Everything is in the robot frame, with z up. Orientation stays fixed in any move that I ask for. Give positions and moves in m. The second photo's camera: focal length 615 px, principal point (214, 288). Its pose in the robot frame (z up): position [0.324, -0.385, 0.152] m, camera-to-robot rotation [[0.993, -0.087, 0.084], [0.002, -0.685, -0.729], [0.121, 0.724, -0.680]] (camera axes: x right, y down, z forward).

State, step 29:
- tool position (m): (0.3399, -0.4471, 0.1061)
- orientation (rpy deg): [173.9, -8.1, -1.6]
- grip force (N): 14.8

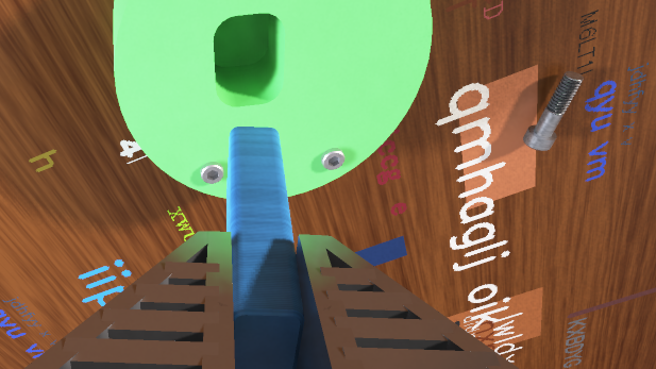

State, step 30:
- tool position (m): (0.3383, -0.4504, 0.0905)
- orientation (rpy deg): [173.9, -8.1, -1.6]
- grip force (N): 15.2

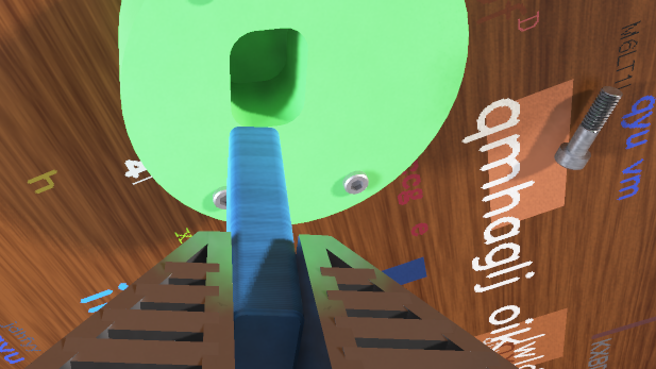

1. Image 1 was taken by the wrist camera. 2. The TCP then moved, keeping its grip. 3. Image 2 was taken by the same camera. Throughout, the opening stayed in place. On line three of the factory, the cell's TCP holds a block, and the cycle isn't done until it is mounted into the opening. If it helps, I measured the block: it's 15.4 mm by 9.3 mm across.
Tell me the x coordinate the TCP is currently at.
0.3383
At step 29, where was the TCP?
(0.3399, -0.4471, 0.1061)
